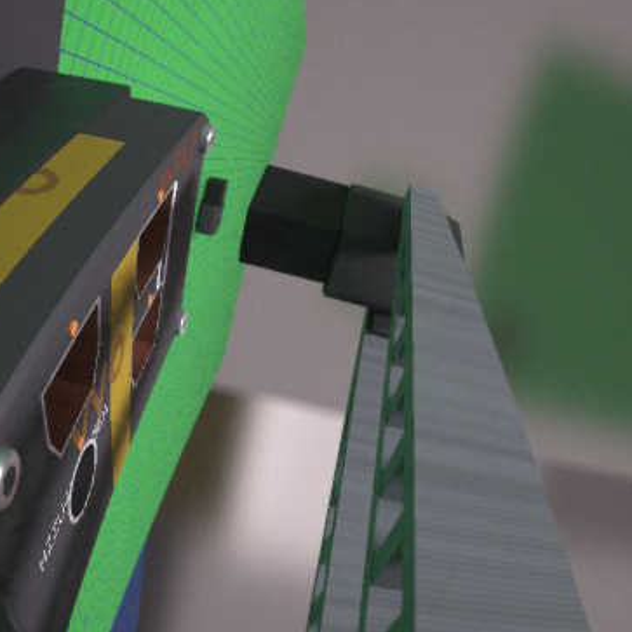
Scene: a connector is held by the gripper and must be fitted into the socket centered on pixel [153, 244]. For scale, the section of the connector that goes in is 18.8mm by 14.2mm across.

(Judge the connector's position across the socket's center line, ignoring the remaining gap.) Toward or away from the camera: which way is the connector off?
Away from the camera
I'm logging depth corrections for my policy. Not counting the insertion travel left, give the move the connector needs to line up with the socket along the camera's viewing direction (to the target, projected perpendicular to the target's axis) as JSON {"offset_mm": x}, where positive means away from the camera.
{"offset_mm": -10.6}
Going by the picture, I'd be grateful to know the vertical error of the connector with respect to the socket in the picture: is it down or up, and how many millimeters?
Up, 9.8 mm
